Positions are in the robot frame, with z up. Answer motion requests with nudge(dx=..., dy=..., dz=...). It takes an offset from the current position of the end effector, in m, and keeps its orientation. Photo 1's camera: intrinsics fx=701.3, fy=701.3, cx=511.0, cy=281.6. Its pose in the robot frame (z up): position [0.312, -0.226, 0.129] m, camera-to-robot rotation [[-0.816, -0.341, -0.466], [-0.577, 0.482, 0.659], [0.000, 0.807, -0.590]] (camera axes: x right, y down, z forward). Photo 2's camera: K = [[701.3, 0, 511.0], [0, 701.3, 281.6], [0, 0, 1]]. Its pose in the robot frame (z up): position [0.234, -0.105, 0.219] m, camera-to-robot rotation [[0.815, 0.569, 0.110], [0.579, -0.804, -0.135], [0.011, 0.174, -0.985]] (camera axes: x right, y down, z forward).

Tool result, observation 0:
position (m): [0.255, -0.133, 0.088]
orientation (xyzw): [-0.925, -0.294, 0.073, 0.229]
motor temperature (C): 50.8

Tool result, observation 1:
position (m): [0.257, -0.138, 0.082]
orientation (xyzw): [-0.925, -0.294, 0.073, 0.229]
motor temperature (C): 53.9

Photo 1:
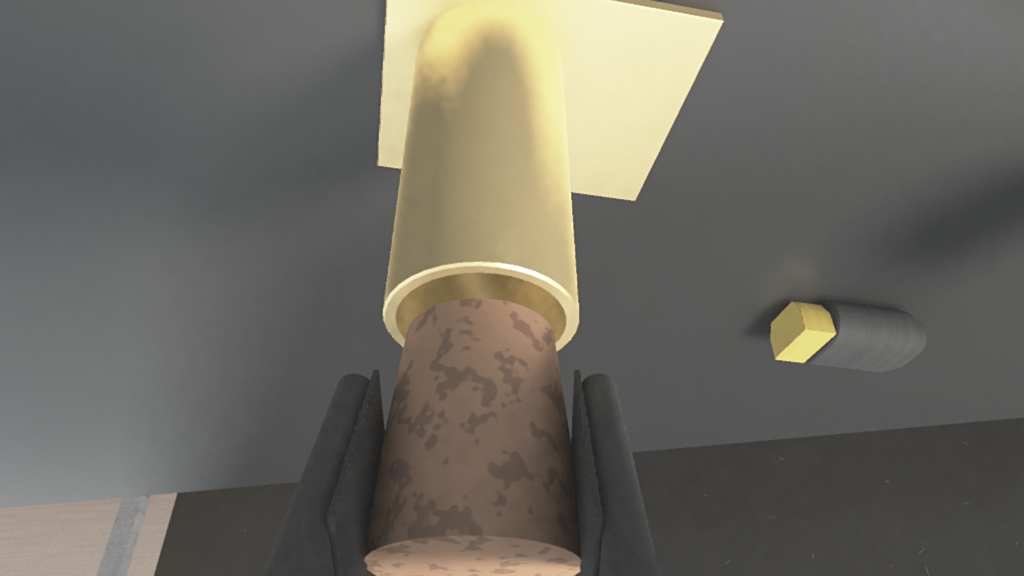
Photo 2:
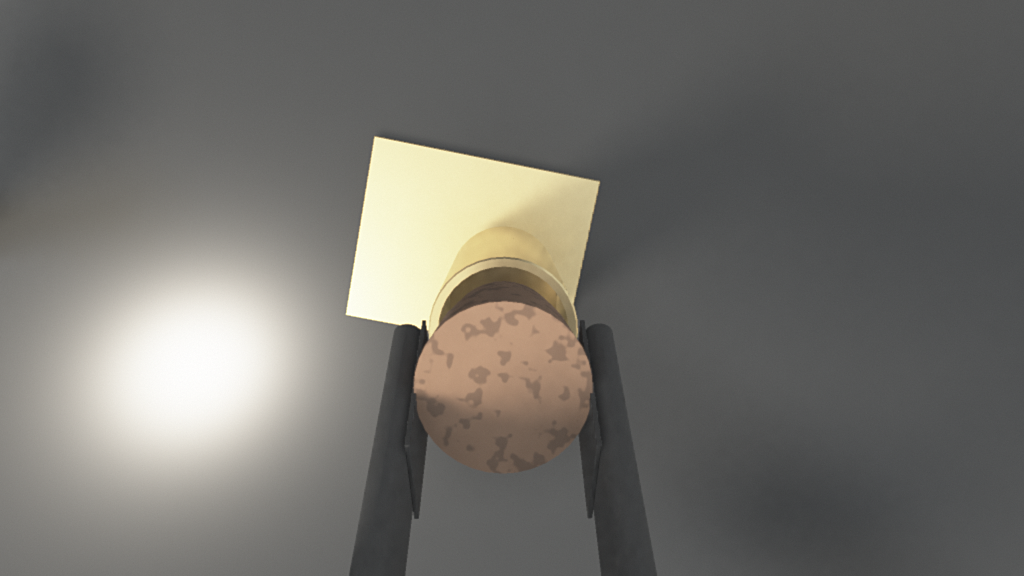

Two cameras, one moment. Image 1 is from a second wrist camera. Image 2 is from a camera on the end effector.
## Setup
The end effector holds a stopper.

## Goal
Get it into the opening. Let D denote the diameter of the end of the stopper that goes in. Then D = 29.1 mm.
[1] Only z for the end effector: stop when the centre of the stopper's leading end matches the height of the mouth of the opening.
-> nudge(dx=0.000, dy=0.000, dz=-0.004)
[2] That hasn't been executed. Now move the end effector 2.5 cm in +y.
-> nudge(dx=0.000, dy=0.025, dz=0.000)
